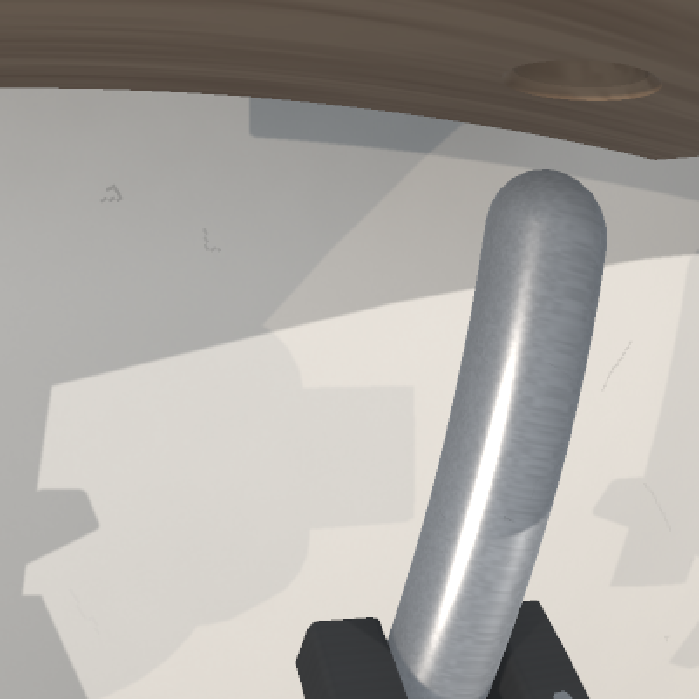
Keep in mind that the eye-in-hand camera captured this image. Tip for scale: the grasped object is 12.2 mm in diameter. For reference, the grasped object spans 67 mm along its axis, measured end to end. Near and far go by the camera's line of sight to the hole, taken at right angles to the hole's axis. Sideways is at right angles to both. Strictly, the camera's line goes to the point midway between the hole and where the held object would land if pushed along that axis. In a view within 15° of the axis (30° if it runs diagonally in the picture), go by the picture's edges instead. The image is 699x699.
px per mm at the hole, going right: 10.4

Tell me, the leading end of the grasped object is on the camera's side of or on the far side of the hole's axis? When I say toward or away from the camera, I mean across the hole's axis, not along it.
far side
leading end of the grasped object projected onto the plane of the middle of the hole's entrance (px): (550, 90)
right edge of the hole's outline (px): (650, 85)
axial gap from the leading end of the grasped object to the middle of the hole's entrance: 8 mm

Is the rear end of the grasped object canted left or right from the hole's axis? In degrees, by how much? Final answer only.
left, 7°

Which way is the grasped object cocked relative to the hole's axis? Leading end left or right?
right
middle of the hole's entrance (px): (582, 82)
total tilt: 9°
